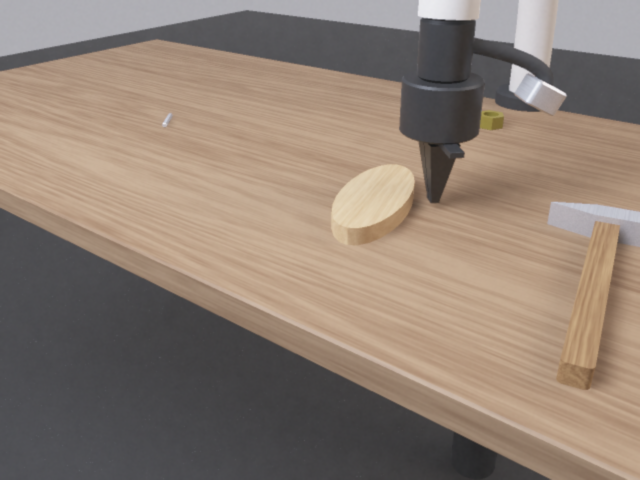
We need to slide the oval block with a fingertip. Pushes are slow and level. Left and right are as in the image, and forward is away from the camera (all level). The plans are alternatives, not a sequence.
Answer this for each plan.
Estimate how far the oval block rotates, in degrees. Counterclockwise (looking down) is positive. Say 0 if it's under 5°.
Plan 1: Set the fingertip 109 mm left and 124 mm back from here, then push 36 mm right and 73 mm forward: 0
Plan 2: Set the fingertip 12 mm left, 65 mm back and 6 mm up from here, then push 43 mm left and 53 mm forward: 0
